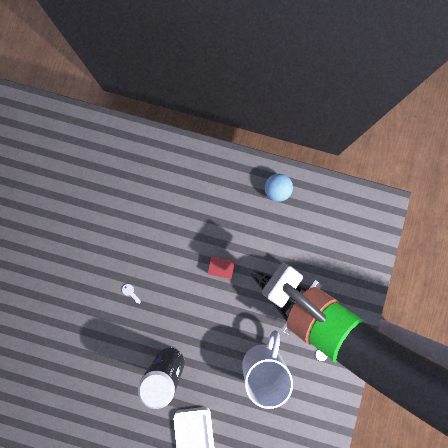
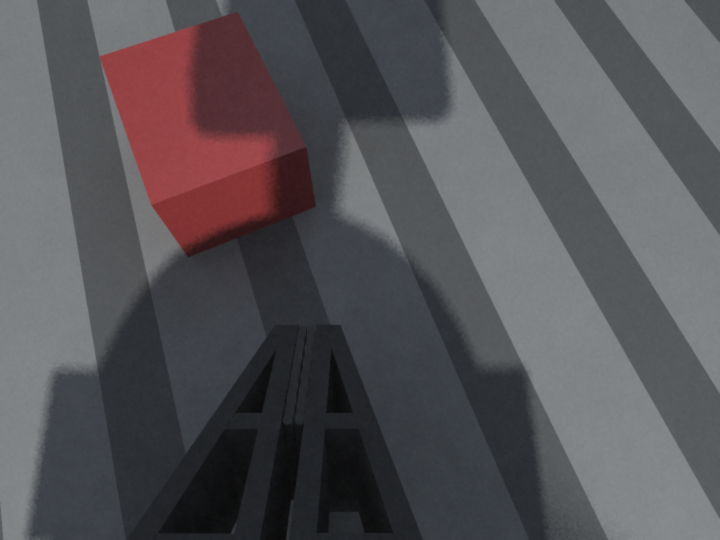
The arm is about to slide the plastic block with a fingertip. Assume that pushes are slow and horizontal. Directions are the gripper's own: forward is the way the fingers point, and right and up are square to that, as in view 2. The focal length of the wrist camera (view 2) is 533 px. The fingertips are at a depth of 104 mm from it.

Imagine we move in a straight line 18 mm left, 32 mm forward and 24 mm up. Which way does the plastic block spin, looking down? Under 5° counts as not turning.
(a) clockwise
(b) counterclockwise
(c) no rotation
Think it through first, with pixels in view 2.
The push goes from (310, 361) to (234, 185).
In view 2, it goes mostly up.
The center of mass is at (212, 135). Projected to the push's height, it's at (210, 129).
The push's line passes through the center of mass.
Pushing up, through the center of mass, slides it with almost no turn.
Answer: c

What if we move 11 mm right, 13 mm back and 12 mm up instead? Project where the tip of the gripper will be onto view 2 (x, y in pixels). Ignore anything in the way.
(370, 353)

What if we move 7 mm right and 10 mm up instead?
(345, 320)

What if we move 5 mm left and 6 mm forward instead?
(288, 344)
